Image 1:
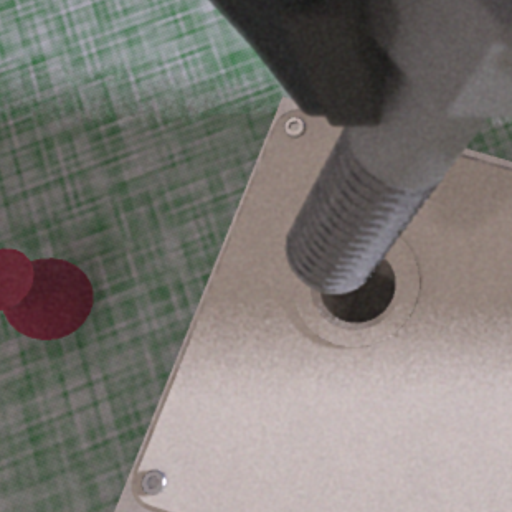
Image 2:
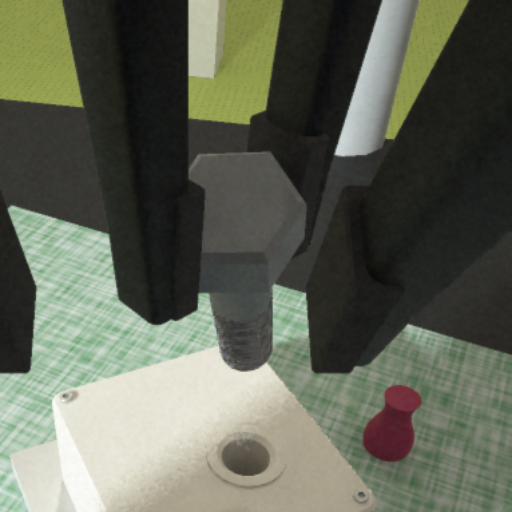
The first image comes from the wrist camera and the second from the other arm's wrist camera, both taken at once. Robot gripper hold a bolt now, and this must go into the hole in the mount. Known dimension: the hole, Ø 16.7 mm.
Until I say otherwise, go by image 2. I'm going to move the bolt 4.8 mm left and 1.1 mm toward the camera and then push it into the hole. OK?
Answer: Not yet. That move goes the wrong way. Swing the bolt's back end 4.4 degrees right and 27.7 degrees away from the camera, pivoting on its tip. Move the bolt 4.8 mm right and 1.1 mm toward the camera. Then guide it straight in.
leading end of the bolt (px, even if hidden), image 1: [329, 252]
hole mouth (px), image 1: [356, 283]
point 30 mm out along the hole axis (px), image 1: [334, 250]
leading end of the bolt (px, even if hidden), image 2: [245, 347]
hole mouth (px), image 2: [246, 453]
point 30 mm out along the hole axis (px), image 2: [255, 391]
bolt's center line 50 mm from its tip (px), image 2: [237, 265]
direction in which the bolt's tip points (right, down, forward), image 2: [0.14, 0.30, 0.94]
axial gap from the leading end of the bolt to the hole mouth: 46.4 mm
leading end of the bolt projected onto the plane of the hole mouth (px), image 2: [232, 449]
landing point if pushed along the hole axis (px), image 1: [365, 303]
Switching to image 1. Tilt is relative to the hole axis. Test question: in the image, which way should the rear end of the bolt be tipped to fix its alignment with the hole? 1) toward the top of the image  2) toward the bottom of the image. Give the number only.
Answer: 2
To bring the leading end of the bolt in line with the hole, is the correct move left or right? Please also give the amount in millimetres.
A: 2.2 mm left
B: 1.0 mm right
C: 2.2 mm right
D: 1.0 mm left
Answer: A
